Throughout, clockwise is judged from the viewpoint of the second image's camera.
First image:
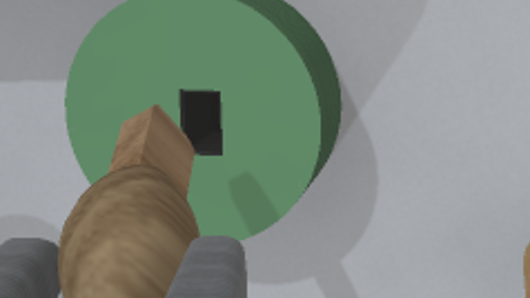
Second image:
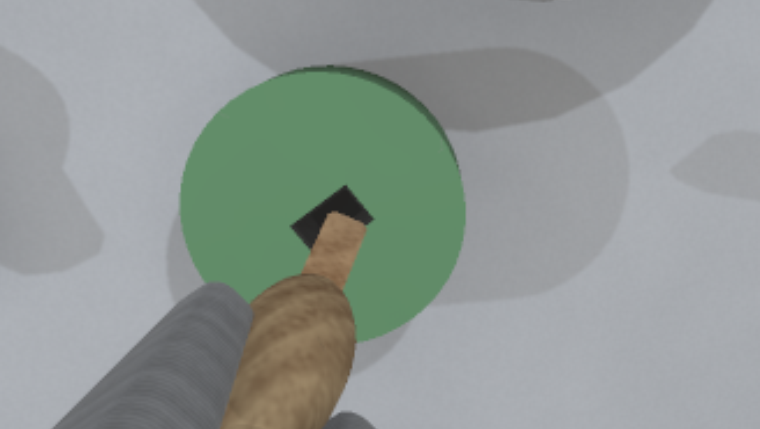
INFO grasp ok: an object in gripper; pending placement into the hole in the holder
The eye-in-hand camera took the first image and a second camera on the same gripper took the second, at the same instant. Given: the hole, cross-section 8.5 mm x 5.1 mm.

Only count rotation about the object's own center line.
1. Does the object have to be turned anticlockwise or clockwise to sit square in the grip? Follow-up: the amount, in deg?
Clockwise, 29°
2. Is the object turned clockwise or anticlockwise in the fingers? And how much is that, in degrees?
Anticlockwise, 29°
